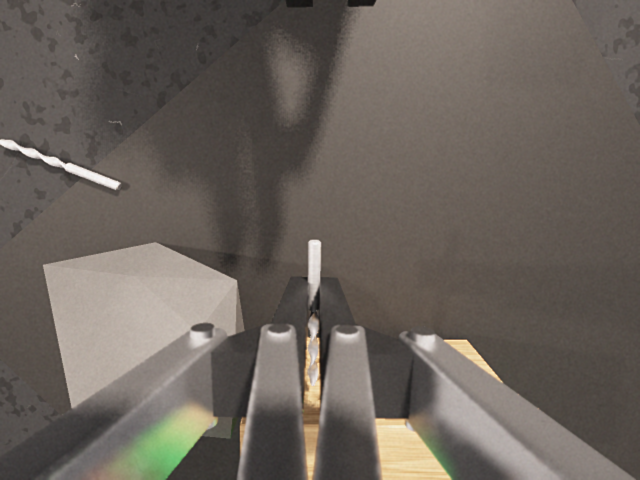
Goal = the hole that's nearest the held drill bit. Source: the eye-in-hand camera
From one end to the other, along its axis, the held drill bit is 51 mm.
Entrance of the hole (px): (313, 396)
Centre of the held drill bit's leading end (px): (312, 382)
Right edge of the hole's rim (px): (320, 396)
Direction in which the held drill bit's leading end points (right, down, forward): [-0.02, 0.96, 0.28]
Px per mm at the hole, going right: 2.8
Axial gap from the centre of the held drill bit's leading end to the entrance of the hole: 5.8 mm
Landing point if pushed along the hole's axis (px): (312, 397)
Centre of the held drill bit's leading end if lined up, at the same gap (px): (314, 382)
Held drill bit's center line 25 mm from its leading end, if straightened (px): (313, 315)

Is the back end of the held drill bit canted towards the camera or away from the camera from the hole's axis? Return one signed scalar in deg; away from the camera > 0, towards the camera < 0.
-4

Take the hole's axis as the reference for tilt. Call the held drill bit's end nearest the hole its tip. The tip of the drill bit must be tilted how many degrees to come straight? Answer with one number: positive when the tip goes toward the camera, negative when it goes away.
+4°

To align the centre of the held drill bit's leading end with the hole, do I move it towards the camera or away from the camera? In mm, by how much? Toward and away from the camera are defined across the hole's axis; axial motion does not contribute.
0.2 mm away
